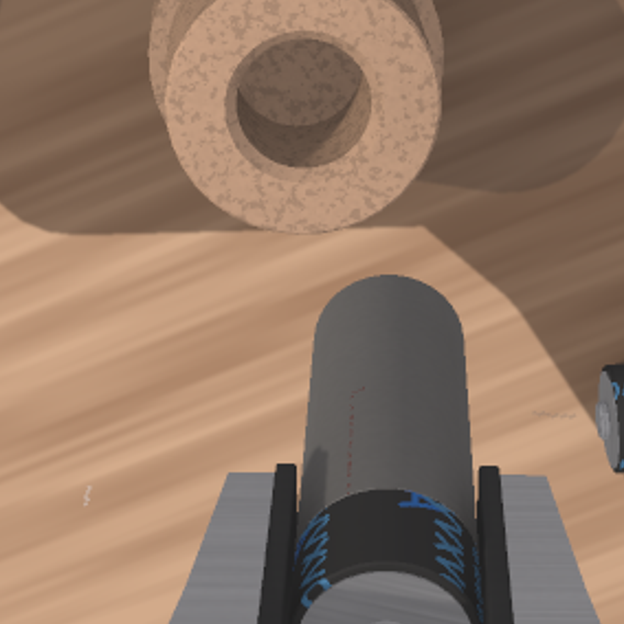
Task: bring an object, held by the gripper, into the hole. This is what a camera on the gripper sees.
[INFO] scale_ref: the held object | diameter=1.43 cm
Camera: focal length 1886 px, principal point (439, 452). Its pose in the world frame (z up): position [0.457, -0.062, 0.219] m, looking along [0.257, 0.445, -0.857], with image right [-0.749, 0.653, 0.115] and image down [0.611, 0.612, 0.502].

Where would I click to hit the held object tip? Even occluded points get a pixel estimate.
(389, 341)
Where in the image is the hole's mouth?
(304, 108)
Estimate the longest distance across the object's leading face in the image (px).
149 px
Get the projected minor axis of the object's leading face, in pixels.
134 px
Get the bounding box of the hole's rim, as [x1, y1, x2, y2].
[236, 42, 372, 172]
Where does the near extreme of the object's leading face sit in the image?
(377, 273)
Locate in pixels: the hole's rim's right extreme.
(371, 96)
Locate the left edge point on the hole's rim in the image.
(237, 120)
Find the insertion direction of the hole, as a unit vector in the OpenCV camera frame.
[-0.11, -0.50, 0.86]
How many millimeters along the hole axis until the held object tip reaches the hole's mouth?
35.7 mm
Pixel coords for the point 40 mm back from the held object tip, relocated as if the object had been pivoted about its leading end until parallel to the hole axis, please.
(436, 575)
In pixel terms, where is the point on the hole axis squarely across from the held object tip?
(325, 242)
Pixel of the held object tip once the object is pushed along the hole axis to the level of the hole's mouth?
(359, 197)
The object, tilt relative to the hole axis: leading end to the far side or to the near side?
far side
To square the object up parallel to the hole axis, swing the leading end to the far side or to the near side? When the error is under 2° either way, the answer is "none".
none
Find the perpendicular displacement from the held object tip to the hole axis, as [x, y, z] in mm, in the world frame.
[-2.6, -11.8, 0.0]
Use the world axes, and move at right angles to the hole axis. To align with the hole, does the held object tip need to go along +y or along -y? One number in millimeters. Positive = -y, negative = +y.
11.8
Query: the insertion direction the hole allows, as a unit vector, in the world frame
[0.00, 0.00, -1.00]
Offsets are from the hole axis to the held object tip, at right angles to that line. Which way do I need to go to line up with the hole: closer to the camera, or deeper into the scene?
Closer to the camera.
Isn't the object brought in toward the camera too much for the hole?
No
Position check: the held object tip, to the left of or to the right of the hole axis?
right
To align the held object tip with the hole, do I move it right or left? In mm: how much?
left, 4.2 mm
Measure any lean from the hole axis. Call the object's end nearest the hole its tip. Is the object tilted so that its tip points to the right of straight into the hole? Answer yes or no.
yes
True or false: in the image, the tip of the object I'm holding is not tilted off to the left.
True
